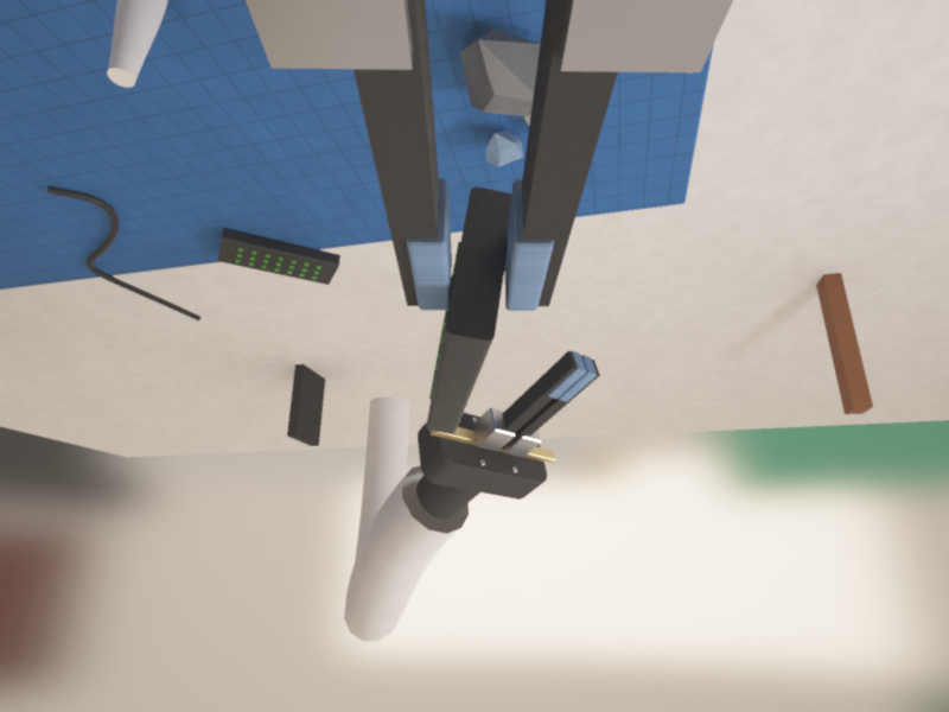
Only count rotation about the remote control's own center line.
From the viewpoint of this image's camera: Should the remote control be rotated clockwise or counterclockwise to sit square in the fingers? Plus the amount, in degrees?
counterclockwise, 8.3°
